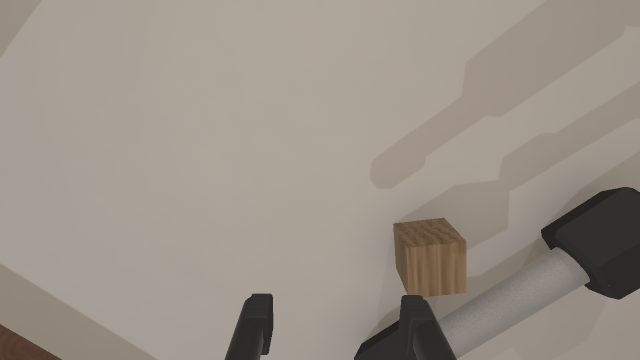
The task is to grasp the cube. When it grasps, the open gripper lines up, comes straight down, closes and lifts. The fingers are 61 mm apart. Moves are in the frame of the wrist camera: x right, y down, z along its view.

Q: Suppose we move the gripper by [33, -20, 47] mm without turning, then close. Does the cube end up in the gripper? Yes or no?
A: No

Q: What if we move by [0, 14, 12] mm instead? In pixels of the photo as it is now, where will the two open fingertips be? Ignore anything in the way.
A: [275, 327] and [392, 328]

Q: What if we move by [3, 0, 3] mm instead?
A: [280, 308] and [404, 310]

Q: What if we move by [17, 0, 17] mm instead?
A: [309, 298] and [423, 299]
